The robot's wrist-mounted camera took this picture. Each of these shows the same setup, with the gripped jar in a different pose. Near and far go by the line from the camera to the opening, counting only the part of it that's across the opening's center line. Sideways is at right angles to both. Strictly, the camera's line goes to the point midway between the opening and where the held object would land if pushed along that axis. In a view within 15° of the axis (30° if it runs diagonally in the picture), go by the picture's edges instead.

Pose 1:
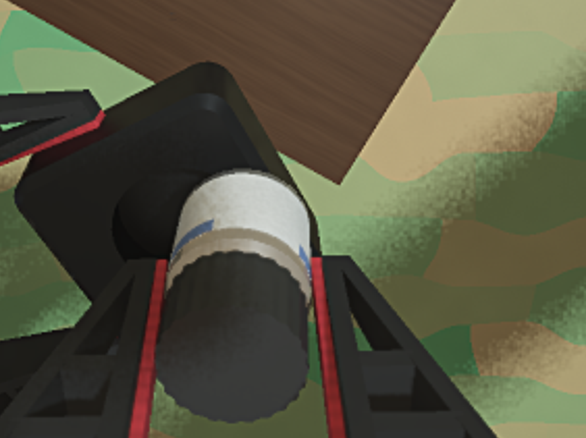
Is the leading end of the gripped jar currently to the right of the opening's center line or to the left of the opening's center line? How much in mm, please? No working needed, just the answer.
Right, 10.6 mm
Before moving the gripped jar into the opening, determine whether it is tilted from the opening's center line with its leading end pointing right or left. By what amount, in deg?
Right, 3°
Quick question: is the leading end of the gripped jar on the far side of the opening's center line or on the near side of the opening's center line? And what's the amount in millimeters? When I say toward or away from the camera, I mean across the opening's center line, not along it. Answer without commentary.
Near side, 7.8 mm
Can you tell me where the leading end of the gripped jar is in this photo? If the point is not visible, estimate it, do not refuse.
(245, 218)
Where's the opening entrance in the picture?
(184, 231)
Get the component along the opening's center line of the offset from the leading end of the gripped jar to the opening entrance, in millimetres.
6.6 mm

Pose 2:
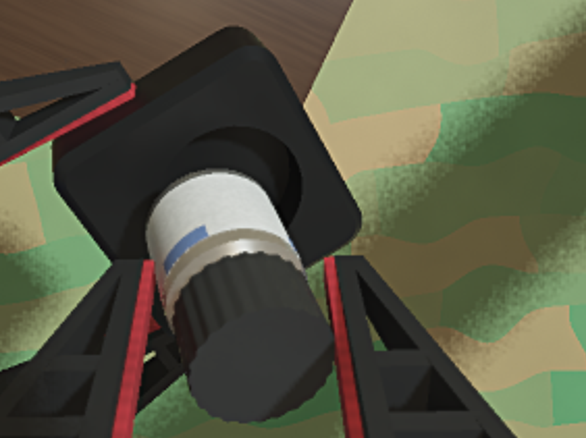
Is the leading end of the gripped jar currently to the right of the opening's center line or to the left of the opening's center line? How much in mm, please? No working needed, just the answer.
Left, 5.6 mm
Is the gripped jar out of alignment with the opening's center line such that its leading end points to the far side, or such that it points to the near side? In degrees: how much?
Near side, 7°
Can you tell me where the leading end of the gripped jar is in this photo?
(206, 217)
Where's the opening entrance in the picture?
(231, 195)
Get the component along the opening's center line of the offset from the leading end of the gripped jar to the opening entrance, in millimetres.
6.8 mm

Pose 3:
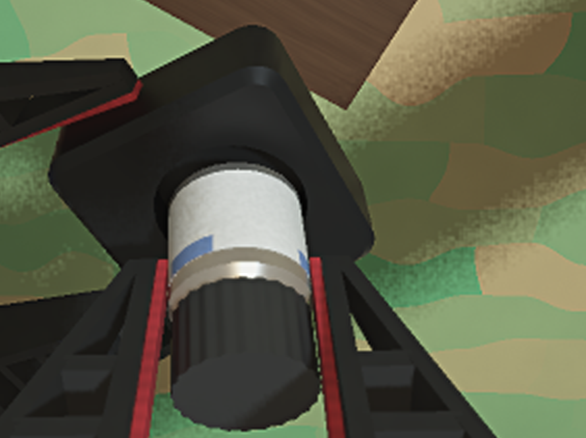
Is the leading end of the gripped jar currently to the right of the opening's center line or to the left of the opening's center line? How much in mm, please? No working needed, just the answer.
Right, 0.6 mm
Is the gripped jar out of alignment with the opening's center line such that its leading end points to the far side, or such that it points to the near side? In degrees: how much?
Near side, 8°
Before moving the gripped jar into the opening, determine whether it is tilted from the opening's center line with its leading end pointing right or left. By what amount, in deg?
Left, 2°
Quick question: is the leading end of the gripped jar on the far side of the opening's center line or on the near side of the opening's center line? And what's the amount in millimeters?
Near side, 2.8 mm
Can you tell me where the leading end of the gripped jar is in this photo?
(233, 200)
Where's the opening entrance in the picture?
(230, 208)
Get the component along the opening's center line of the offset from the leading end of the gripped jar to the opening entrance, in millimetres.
1.4 mm

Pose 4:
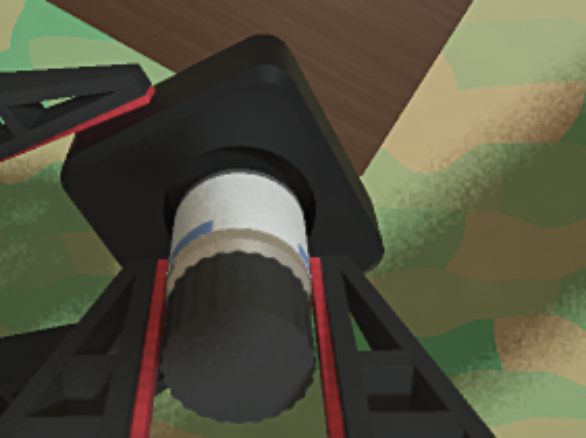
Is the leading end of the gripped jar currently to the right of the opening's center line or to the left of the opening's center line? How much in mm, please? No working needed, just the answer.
0.0 mm
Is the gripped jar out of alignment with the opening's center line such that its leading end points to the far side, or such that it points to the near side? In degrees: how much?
0°
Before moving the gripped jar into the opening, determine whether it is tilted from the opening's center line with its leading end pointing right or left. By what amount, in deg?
0°
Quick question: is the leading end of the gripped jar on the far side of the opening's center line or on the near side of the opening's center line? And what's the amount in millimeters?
0.0 mm
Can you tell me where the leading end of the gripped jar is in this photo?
(239, 218)
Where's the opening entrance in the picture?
(239, 213)
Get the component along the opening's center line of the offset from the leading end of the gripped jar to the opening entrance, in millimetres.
1.5 mm

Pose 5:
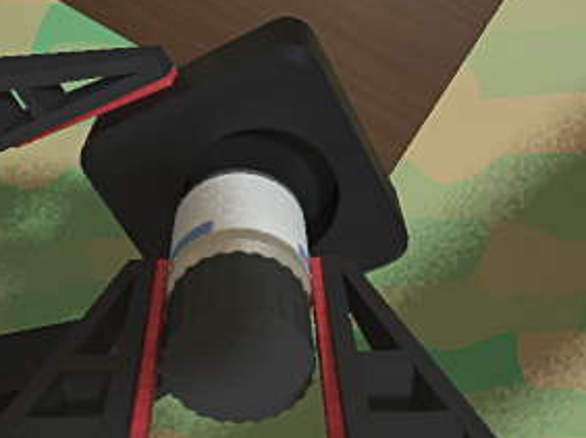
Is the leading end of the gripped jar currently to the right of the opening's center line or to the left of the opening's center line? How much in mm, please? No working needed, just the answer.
Left, 3.5 mm
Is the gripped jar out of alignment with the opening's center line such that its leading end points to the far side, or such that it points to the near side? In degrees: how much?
Near side, 1°
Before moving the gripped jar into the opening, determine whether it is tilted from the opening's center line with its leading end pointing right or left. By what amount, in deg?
Left, 2°
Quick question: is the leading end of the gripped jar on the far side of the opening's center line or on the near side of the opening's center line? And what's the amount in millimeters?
Far side, 3.8 mm
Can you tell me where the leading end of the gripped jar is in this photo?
(239, 218)
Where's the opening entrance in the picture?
(261, 198)
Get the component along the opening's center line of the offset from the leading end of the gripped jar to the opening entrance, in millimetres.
0.5 mm

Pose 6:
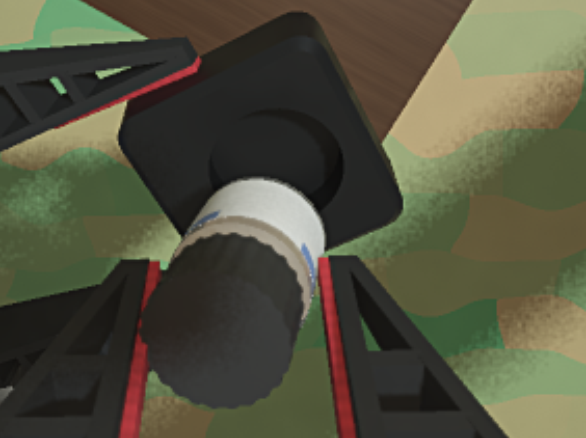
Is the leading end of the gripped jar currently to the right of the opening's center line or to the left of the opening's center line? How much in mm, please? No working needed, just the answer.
Left, 2.9 mm
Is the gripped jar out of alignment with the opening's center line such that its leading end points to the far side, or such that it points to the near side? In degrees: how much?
Far side, 11°
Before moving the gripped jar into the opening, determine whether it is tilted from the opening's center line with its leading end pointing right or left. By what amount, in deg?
Right, 11°
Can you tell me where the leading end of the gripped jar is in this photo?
(263, 232)
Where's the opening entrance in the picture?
(276, 169)
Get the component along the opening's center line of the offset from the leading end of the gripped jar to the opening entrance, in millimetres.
21.4 mm

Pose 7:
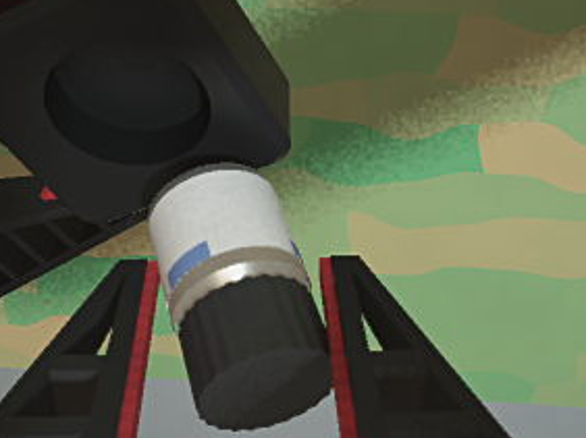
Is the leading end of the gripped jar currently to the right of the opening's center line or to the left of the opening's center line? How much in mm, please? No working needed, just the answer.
Right, 15.0 mm
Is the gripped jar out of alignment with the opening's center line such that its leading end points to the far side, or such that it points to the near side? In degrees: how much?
Far side, 4°
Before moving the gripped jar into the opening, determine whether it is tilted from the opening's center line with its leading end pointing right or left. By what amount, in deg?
Left, 16°
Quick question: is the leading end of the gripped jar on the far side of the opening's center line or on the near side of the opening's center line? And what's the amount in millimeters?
Far side, 14.4 mm
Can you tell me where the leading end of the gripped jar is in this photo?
(209, 201)
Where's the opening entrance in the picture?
(127, 107)
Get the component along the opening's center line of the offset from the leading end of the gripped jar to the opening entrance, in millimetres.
4.5 mm

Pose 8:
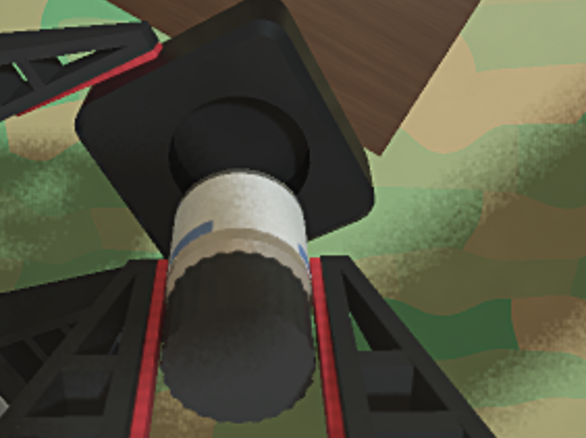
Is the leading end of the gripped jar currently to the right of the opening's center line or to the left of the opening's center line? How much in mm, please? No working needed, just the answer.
Right, 1.0 mm
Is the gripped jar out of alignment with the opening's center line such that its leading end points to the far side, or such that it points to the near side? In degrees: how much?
Far side, 1°
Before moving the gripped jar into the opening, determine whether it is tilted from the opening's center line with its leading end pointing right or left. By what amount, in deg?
Left, 2°
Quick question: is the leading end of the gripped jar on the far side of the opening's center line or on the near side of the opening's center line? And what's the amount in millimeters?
Far side, 2.4 mm
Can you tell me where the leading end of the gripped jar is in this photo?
(239, 218)
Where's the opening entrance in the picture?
(239, 160)
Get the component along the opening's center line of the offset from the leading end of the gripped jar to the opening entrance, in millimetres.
15.4 mm
